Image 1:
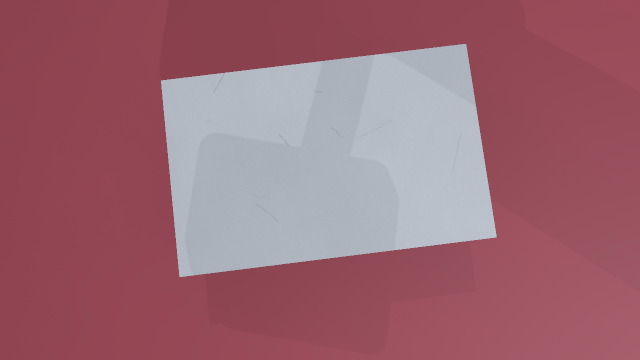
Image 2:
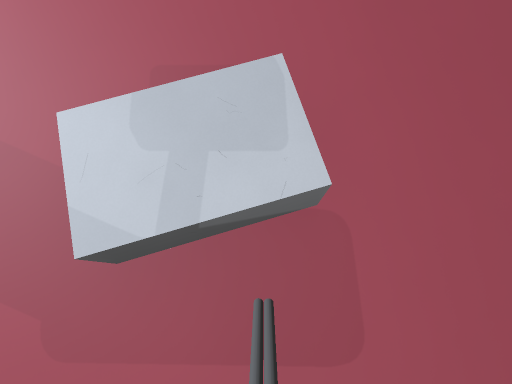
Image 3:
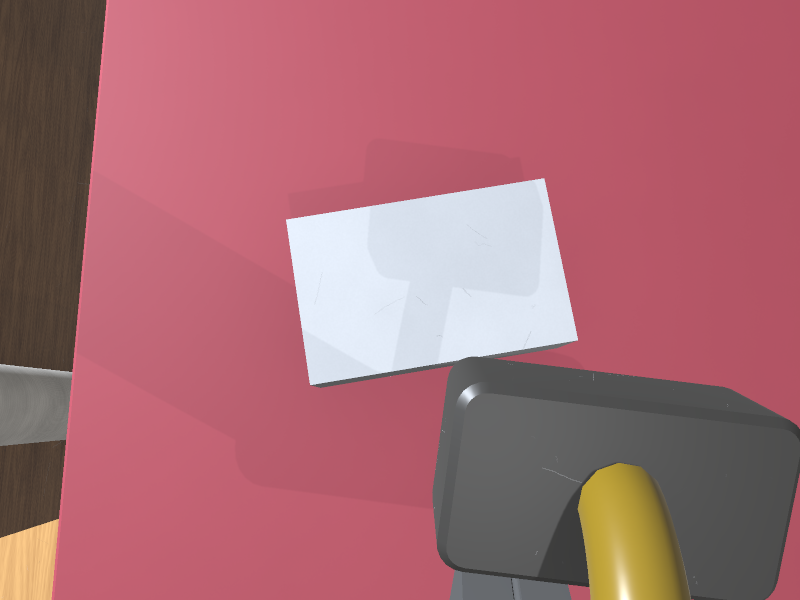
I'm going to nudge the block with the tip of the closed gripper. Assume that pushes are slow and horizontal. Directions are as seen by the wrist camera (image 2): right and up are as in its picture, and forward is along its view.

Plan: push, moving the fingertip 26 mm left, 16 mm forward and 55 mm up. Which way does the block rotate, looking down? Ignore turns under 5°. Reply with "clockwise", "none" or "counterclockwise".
none

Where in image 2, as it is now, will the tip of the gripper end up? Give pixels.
(201, 176)

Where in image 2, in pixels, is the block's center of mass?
(196, 162)
